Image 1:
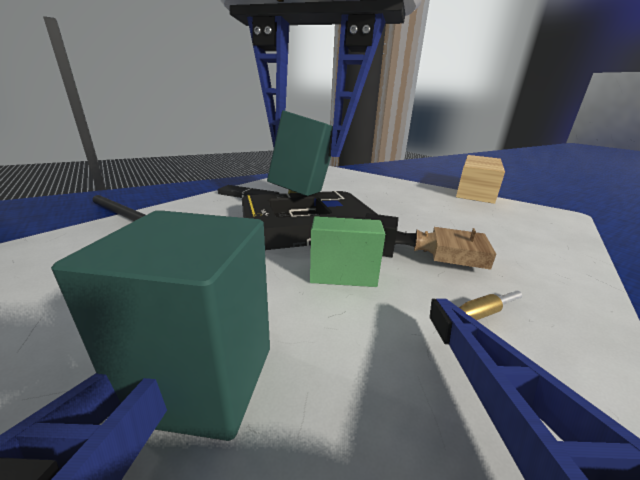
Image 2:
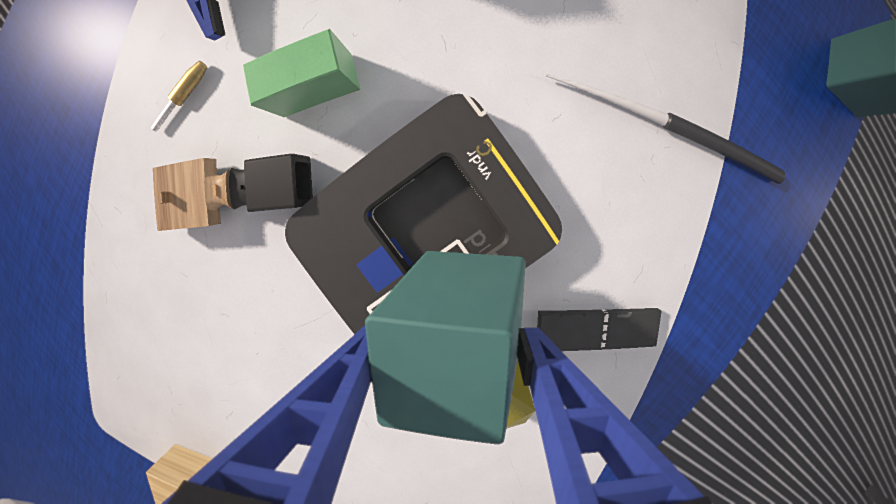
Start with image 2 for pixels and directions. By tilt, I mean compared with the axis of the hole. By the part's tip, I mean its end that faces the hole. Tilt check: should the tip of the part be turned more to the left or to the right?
left
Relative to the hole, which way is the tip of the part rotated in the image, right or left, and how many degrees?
Right, 11 degrees
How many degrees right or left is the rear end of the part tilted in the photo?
11° left.
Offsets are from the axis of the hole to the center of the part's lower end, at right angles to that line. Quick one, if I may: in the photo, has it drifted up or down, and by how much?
Down, 25 mm
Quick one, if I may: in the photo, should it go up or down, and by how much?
Up, 25 mm
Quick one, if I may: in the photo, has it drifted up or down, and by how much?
Down, 25 mm
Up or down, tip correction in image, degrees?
Down 9°
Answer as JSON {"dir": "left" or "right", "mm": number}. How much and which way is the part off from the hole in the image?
{"dir": "right", "mm": 14}
